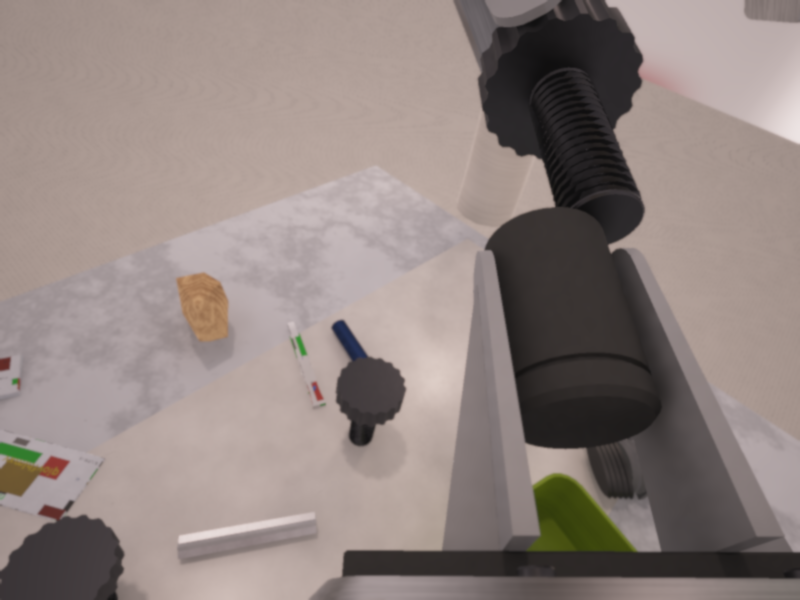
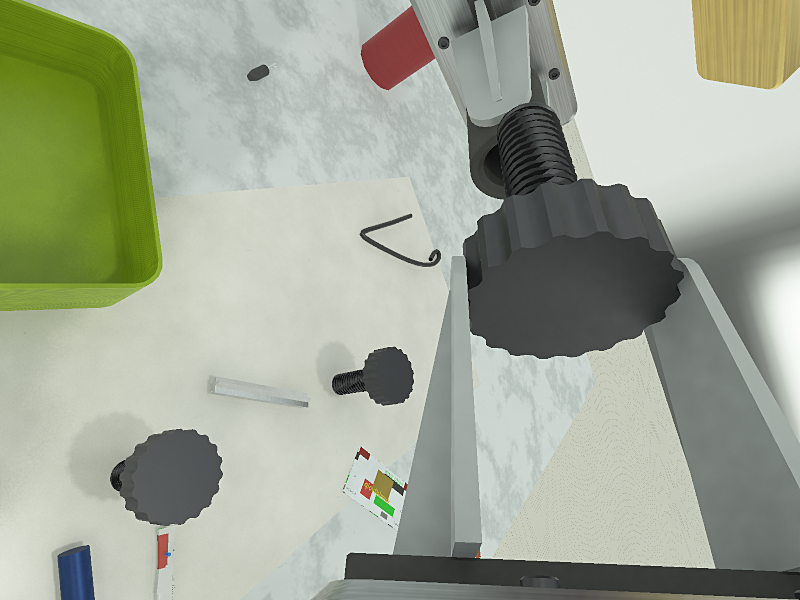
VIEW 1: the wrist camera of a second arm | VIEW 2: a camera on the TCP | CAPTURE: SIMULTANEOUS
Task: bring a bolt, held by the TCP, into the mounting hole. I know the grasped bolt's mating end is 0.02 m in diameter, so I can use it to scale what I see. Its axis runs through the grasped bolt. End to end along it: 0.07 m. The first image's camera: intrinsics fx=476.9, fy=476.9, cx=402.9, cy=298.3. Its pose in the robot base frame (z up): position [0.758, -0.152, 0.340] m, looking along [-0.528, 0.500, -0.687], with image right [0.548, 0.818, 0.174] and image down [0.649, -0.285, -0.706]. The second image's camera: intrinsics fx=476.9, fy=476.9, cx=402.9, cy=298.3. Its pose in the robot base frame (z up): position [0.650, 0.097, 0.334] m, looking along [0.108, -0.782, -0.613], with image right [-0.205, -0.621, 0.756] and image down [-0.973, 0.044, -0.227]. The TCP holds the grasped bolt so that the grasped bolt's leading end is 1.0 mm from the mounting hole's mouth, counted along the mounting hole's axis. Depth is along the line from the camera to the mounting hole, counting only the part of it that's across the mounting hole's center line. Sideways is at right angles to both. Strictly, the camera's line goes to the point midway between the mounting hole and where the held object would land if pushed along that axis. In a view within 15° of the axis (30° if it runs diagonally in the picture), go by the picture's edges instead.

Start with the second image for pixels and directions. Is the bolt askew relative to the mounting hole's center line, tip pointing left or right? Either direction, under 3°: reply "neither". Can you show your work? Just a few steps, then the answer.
Tip at (527, 129)
50 mm back along its center line: (553, 242)
If it were straight, that would be at (549, 242)
The difference has a component of 4.2 px right
At about 4.12 px/mm, that's 4.2 / 4.12 = 1.0 mm
Its tail end leans asin(1.0 / 50) = 1° that way, so its tip points left
Final answer: neither
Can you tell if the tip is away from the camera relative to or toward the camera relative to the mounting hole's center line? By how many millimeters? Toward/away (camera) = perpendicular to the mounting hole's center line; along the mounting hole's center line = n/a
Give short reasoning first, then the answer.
The second image: tip at (527, 129), mounting hole at (513, 167)
The first image: tip at (603, 222), mounting hole at (542, 249)
Let g be the gap along the axis, d the offset away from the second image's camera, and s the offset to the right in the second image
s ≈ 6.3 mm
In the second image it looks -10.7 mm out along the axis: 0.62 g + 0.78 d - 0.02 s = -10.7
In the first image it looks 15.2 mm across the axis (right is positive): -0.98 d + 0.18 s = 15.2
Solving: g = 1.0 mm, d = -14.4 mm
Final answer: Toward, 14.4 mm
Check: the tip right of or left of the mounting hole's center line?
Right
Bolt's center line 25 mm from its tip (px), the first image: (580, 156)
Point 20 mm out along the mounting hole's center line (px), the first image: (530, 197)
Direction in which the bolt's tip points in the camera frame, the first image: [0.00, 0.81, -0.58]
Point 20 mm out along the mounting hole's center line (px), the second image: (519, 206)
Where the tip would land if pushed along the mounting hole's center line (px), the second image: (527, 127)
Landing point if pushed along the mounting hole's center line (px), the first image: (604, 225)
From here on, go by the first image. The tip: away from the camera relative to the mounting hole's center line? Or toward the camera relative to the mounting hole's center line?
Toward
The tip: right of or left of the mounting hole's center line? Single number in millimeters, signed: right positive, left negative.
15.4
